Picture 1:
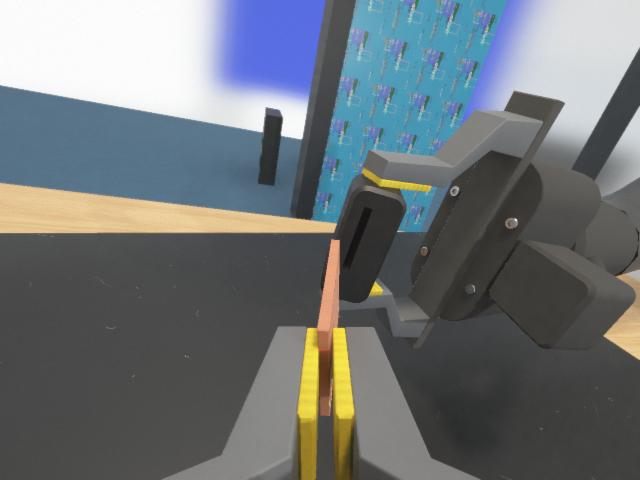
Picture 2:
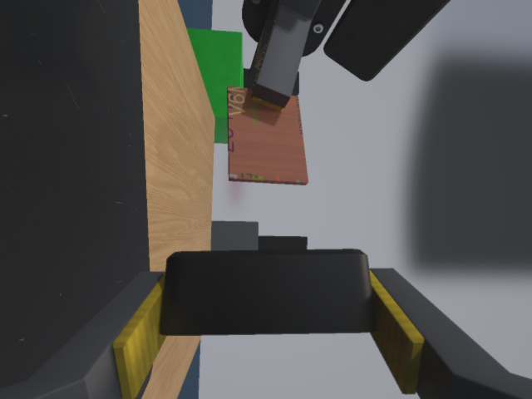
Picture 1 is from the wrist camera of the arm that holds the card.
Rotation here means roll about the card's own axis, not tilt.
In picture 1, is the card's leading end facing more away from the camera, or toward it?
Away
